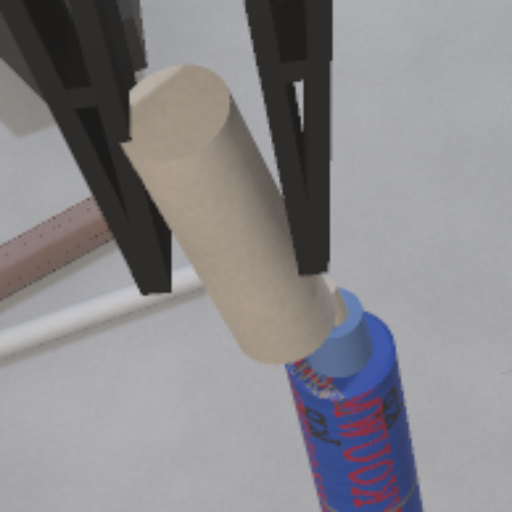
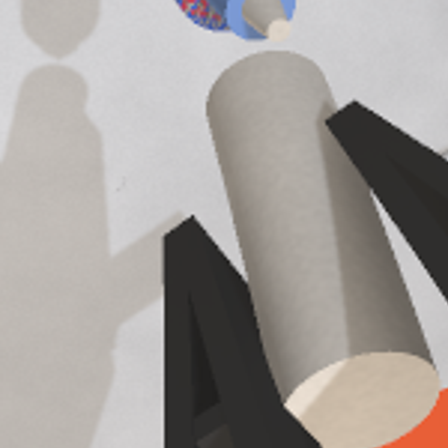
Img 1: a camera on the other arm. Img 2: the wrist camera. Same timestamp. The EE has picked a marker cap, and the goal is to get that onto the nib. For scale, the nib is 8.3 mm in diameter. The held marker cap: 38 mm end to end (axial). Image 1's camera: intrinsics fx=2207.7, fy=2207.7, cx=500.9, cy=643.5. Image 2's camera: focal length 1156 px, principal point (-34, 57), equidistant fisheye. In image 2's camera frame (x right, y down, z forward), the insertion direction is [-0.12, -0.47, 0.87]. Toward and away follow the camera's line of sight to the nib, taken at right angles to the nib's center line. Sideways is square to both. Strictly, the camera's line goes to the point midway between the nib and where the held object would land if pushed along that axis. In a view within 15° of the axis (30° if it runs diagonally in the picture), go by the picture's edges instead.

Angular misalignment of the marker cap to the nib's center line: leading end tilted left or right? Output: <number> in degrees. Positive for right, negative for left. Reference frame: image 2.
10
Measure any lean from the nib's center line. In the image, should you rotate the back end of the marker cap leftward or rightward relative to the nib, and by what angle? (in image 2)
Rightward, 10°
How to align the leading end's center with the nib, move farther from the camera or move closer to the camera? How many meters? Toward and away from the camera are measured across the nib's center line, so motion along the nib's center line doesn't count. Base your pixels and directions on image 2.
closer, 0.0052 m
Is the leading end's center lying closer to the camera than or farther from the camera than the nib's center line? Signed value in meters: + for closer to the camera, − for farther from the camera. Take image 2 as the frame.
-0.0052
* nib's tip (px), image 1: (326, 286)
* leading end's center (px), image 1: (286, 321)
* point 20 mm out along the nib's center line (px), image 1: (303, 176)
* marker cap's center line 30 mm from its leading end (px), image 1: (198, 160)
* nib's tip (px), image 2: (278, 30)
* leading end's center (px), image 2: (267, 100)
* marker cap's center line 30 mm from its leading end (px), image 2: (339, 329)
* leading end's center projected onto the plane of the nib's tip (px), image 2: (263, 94)
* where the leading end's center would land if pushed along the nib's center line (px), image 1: (287, 327)
